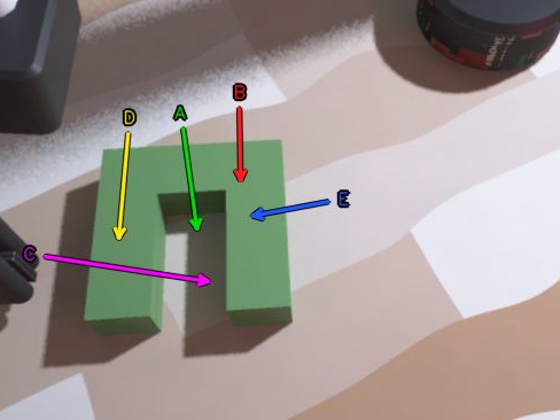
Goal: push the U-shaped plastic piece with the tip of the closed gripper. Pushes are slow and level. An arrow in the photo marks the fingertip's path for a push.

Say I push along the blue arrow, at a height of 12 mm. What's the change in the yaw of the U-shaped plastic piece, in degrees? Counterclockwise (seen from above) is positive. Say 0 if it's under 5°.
0
